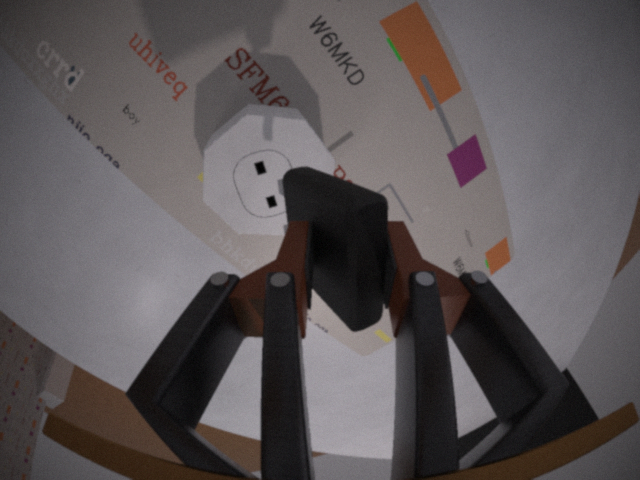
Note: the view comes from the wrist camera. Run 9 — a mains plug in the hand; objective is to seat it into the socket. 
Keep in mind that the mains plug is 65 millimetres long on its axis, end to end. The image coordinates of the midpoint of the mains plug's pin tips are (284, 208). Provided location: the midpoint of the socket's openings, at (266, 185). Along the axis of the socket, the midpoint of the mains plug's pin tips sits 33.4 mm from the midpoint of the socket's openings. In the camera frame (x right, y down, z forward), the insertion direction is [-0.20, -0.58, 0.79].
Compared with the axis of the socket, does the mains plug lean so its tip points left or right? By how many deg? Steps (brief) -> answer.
Tip at (284, 208)
50 mm back along its center line: (343, 252)
If it were straight, that would be at (300, 283)
The difference has a component of 46.7 px right
At about 3.11 px/mm, that's 46.7 / 3.11 = 15.0 mm
Its rear end leans asin(15.0 / 50) = 17° that way, so its tip points left
Answer: left, 17 degrees
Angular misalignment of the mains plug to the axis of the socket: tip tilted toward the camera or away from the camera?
away
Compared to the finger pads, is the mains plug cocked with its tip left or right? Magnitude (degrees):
left, 30 degrees
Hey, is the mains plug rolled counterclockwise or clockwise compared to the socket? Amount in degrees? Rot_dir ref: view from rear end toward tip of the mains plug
clockwise, 11 degrees
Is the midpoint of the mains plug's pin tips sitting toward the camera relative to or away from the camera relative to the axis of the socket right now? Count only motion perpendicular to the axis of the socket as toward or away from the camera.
toward
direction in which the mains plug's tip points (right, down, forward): [-0.47, -0.38, 0.80]
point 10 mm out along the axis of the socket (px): (266, 193)
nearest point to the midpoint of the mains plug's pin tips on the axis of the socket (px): (268, 215)
